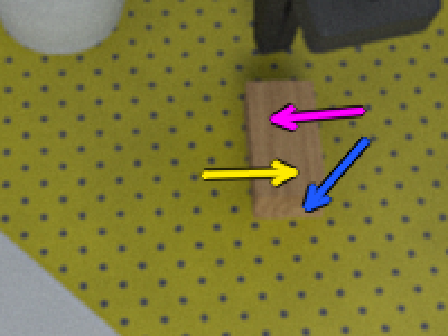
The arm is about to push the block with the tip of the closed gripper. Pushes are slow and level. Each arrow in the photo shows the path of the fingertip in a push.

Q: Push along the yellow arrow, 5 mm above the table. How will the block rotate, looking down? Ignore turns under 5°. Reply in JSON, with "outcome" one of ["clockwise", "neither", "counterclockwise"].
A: {"outcome": "counterclockwise"}
